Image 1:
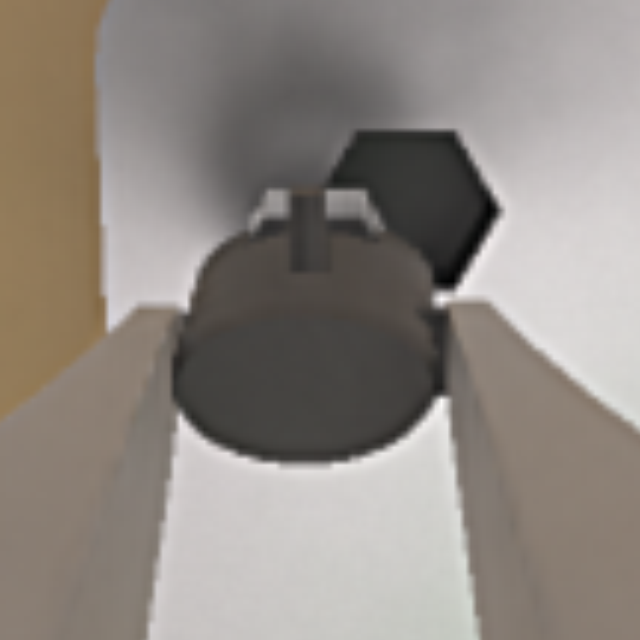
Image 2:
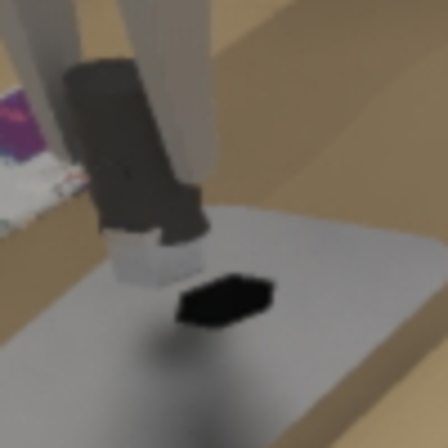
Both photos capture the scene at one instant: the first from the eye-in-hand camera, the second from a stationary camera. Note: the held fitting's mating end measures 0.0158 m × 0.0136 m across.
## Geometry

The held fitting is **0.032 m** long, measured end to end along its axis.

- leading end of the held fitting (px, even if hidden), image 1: (316,265)
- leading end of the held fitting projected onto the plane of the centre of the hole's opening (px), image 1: (317,245)
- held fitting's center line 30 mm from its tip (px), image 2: (118,88)
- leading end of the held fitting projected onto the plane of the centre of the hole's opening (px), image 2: (172,303)
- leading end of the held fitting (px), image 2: (164,265)

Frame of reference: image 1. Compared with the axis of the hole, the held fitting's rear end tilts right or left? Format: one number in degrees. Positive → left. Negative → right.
1

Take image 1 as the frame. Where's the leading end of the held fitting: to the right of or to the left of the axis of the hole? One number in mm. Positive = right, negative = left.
-7.8

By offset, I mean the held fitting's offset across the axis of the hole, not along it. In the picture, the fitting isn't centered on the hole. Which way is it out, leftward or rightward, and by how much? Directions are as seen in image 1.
Leftward, 7.8 mm
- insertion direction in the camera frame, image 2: [0.19, 0.91, 0.37]

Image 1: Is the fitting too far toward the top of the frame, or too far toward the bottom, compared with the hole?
Too far toward the bottom

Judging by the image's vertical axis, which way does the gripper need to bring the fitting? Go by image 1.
Up
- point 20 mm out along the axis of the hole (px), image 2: (198,184)
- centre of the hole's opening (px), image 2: (225,301)
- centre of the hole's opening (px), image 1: (405,212)
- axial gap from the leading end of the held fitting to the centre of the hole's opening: 6.5 mm
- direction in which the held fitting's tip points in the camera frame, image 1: [0.02, -0.24, 0.97]
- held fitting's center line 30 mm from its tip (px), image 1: (305,381)
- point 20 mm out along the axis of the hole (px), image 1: (416,276)

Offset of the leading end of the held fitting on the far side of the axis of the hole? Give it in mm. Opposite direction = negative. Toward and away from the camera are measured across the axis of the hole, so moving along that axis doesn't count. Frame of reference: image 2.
3.2

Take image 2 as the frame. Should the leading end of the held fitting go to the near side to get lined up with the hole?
yes
